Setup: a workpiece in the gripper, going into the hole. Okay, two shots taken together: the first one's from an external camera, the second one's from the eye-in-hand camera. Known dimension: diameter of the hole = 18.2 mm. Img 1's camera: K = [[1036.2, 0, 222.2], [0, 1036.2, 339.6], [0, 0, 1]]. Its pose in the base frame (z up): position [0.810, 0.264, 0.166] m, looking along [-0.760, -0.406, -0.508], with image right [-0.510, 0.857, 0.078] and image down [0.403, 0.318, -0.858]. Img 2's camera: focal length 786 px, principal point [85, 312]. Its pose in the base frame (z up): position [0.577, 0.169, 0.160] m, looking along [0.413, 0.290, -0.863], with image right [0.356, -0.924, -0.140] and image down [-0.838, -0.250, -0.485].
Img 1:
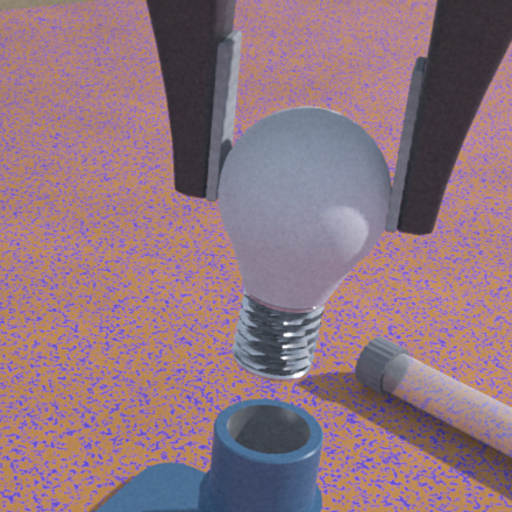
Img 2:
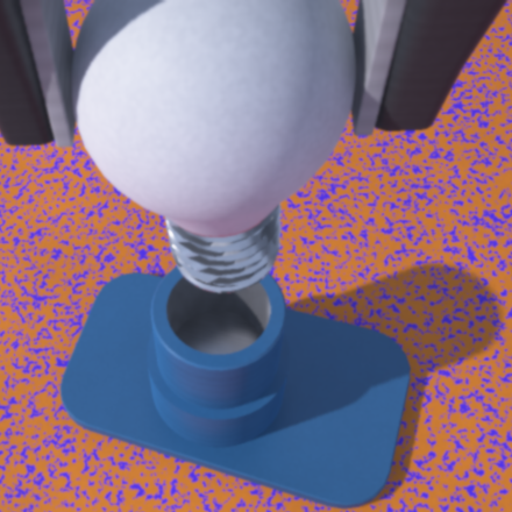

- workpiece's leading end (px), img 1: [271, 361]
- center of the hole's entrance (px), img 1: [268, 428]
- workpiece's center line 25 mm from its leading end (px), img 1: [293, 251]
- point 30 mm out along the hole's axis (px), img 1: [284, 306]
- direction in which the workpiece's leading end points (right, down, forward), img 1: [-0.15, 0.86, 0.49]
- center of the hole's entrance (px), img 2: [217, 308]
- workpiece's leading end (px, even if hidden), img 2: [225, 248]
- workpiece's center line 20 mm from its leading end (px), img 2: [217, 171]
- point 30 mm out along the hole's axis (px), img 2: [218, 206]
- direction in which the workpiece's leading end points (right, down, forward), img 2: [0.20, 0.46, 0.87]
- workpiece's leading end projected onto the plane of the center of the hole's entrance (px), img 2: [224, 303]
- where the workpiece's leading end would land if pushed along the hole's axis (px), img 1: [263, 430]

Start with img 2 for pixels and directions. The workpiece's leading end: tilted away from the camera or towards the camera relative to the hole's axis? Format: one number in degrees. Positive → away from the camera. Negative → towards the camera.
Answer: +2

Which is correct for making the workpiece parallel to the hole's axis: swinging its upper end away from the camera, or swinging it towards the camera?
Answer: away

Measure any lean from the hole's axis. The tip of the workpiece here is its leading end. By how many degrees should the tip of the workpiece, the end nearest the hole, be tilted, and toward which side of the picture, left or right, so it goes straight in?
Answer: 4° to the left

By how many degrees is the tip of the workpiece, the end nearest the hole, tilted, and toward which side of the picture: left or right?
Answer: 4° to the right

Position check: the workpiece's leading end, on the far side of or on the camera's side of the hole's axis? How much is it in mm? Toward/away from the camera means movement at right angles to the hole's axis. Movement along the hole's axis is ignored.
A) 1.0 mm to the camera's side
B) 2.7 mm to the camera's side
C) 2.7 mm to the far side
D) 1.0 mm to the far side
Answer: D

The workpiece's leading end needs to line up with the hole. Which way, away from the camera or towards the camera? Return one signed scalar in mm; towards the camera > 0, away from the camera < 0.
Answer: +1.0

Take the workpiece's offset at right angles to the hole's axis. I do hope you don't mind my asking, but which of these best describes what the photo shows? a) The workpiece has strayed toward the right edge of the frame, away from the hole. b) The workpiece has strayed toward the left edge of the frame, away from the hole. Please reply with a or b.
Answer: a
